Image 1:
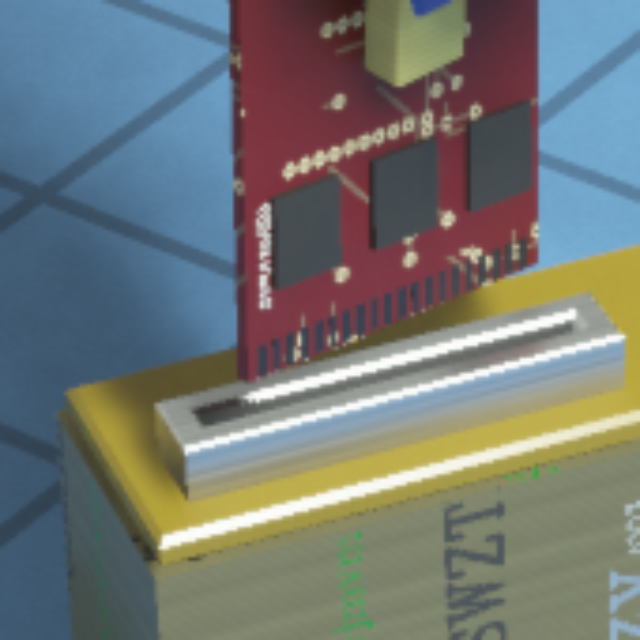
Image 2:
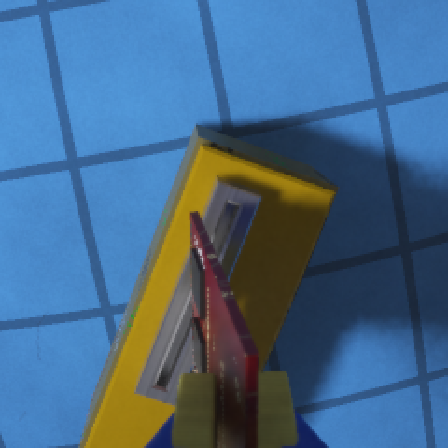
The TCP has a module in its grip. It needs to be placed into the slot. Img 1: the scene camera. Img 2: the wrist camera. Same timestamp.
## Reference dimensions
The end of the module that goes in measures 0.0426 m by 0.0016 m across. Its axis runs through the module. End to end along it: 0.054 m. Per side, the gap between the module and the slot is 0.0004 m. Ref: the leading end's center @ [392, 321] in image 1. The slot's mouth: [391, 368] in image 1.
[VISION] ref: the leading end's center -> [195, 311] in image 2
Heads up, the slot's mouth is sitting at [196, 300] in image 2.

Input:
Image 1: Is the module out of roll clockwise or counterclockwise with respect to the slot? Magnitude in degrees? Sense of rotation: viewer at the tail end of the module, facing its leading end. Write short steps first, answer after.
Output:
Across its leading end, its midline runs from [245, 382] to [532, 263]
Matched to the slot, that would run from [205, 354] to [573, 288]
So it's rolled about 22° counterclockwise
Answer: 22° counterclockwise

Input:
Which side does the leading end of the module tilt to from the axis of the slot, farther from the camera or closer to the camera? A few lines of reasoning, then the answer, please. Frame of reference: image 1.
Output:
If it were straight, the module would be seen about 55° from end-on
It's seen about 65° from end-on
Its tail end leans 65 - 55 = 10° farther from the camera, so its leading end points closer to the camera
Answer: Closer

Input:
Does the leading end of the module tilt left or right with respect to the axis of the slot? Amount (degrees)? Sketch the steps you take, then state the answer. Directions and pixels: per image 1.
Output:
Leading end at [392, 321]
20 mm back along its center line: [389, 149]
If it were straight, that would be at [385, 164]
The difference has a component of 4.3 px right
At about 9.51 px/mm, that's 4.3 / 9.51 = 0.5 mm
Its tail end leans asin(0.5 / 20) = 1° that way, so its leading end points left
Answer: 1° left
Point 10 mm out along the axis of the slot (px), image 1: [388, 291]
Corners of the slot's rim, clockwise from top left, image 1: [197, 411], [573, 314], [582, 326], [205, 423]
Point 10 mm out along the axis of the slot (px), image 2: [197, 317]
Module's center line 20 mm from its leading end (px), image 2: [211, 362]
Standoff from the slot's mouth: 6.2 mm
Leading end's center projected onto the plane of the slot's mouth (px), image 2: [195, 301]
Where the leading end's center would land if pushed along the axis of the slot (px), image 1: [393, 368]

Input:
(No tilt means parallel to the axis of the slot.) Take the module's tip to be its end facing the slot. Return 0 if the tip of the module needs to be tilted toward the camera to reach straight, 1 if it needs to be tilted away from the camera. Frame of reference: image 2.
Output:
1

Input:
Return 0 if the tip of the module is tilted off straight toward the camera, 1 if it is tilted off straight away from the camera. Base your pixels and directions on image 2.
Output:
0
